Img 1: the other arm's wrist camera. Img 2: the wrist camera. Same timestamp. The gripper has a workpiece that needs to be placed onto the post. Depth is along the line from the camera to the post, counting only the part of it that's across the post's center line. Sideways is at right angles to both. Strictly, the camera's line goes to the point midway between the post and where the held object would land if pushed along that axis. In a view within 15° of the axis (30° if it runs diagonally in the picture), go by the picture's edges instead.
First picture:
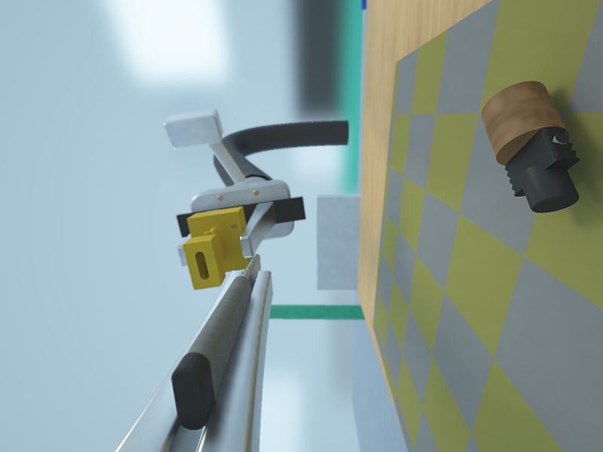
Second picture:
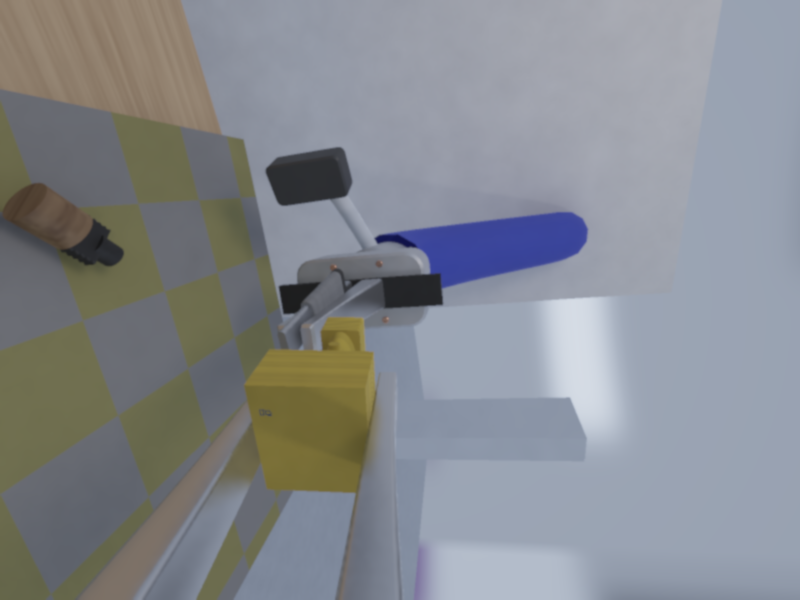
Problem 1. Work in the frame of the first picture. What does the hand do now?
Swing the workpiece's tail end 6° right, pivoting on its leading end. Roll it 7° counterclockwise, as seen from its tail end. Shift the workpiece 28.7 mm right. Then guide it straight on.

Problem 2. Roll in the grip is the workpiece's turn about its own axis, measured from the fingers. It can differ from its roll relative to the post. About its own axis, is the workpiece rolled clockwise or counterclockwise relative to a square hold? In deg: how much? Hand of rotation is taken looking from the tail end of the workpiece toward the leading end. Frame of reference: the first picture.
0°
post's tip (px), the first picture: (257, 267)
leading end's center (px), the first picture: (202, 265)
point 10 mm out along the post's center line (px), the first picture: (261, 259)
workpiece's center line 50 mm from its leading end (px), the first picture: (224, 238)
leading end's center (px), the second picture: (347, 344)
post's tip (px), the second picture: (284, 346)
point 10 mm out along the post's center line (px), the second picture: (273, 359)
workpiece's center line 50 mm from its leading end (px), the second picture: (315, 433)
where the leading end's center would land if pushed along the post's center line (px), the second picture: (348, 343)
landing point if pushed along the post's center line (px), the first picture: (201, 266)

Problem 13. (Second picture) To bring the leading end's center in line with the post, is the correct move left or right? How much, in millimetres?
left, 20.9 mm

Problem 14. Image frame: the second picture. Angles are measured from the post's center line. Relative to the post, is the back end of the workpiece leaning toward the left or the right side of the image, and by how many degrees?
Toward the right side, 5 degrees
